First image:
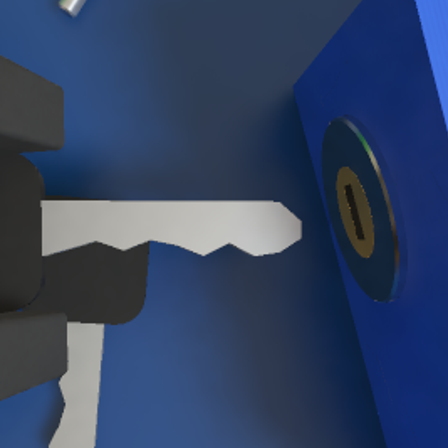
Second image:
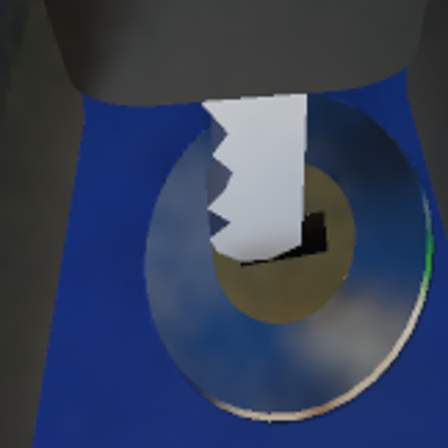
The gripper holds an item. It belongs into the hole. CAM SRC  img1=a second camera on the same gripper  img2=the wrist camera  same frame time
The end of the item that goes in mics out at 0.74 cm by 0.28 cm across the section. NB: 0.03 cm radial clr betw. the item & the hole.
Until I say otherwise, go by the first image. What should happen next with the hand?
Swing the item's tail end 14.5° down in the image, pivoting on its tip. Move the item 2.9 mm away from the camera. Then push it straight in.
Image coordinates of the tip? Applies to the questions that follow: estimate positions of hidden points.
[298, 230]
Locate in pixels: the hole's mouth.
[354, 212]
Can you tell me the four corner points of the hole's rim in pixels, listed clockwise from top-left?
[343, 186], [350, 183], [365, 239], [357, 240]
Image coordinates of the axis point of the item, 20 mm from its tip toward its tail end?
[149, 230]
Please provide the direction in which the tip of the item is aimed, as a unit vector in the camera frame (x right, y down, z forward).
[0.98, -0.01, 0.21]
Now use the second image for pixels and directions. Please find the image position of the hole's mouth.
[282, 238]
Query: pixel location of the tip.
[254, 242]
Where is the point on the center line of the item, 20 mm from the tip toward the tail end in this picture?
[249, 149]
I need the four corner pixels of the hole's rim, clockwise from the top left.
[239, 226], [324, 211], [328, 252], [240, 266]
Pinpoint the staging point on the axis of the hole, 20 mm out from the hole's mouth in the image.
[218, 158]
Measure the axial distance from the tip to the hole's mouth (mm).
9.2 mm
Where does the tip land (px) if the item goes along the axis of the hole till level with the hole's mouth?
[282, 274]
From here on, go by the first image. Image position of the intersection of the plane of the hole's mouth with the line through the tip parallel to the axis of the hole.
[361, 213]
